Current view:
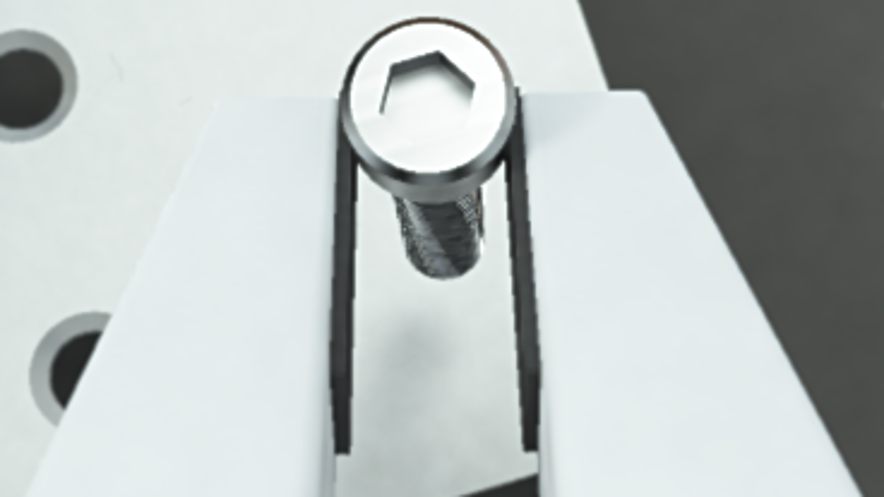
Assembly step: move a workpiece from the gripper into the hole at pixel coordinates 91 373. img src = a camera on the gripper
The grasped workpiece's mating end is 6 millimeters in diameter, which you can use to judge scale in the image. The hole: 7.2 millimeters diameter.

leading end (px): (444,241)
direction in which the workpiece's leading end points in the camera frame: [0.05, 0.27, 0.96]
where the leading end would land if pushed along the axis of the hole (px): (443,283)

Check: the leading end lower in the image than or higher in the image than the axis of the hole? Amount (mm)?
higher, 7.1 mm

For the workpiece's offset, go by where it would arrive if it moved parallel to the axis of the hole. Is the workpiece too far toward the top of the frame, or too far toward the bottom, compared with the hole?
Too far toward the top

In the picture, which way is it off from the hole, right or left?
right

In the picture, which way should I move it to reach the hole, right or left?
left

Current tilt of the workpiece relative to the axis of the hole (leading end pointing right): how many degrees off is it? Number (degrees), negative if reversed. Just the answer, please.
1
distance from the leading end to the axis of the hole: 29.0 mm
